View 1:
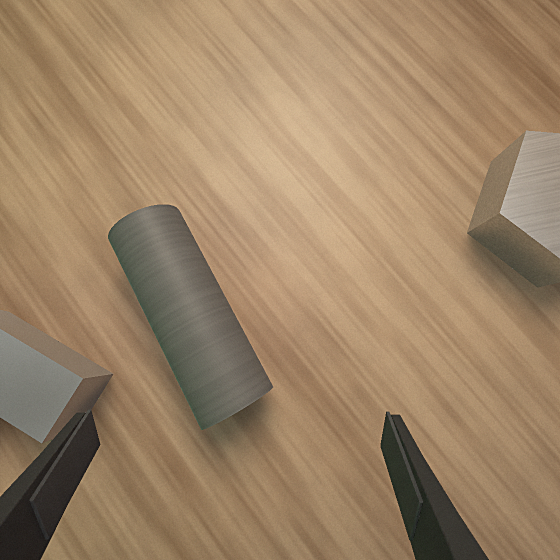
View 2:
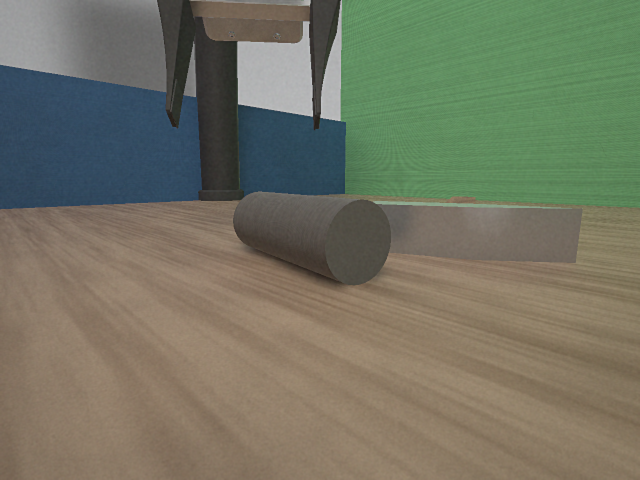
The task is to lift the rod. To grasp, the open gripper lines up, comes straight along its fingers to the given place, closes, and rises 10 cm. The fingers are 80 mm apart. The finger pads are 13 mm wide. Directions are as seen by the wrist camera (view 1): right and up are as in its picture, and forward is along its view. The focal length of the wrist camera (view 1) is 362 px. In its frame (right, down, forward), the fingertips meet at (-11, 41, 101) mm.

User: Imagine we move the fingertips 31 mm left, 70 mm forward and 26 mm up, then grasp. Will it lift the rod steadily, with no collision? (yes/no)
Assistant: yes
